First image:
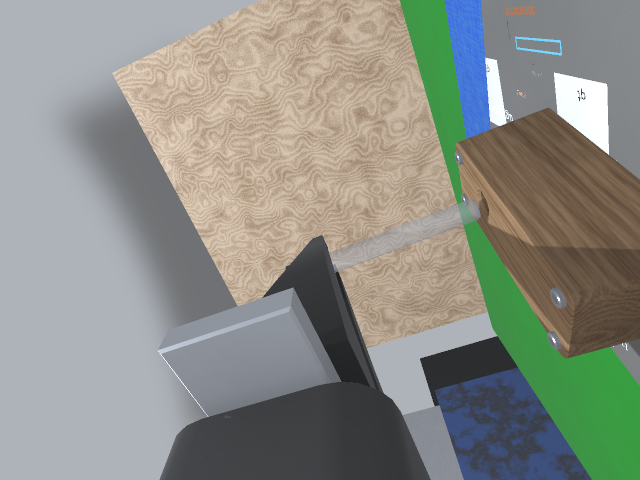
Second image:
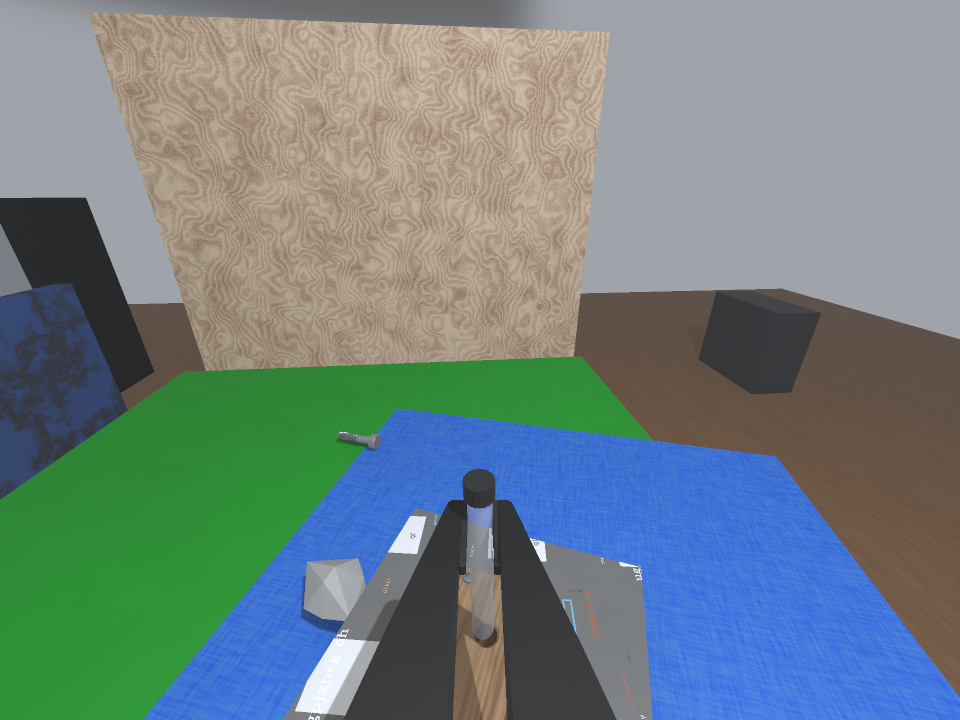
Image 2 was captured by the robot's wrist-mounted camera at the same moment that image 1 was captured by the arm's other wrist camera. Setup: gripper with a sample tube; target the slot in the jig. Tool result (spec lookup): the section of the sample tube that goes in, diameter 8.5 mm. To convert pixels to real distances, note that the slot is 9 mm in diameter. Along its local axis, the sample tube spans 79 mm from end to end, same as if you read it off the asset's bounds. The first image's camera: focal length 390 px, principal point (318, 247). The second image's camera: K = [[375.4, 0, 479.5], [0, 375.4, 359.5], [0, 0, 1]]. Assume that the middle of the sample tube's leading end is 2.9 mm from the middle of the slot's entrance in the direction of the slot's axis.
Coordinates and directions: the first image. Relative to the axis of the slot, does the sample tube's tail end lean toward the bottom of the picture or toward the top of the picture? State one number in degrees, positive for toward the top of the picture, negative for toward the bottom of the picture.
-1
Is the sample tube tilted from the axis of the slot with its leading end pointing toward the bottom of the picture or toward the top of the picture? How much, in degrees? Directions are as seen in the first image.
up, 1°
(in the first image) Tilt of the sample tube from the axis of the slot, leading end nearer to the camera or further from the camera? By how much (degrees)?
0°
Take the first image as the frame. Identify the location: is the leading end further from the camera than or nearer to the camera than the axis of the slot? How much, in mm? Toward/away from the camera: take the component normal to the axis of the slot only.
further, 1 mm
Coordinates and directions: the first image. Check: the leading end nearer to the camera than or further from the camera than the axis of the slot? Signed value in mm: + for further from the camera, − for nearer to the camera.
1
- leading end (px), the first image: (476, 208)
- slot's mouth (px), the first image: (483, 202)
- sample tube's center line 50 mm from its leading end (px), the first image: (355, 253)
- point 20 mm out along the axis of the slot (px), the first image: (432, 220)
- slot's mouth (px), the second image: (486, 633)
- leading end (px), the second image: (482, 629)
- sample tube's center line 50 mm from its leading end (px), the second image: (480, 543)
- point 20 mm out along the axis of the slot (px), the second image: (486, 602)
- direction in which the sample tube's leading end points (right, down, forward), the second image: [0.02, 0.91, 0.42]
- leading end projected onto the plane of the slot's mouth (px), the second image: (482, 633)
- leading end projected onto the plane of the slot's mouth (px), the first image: (484, 206)
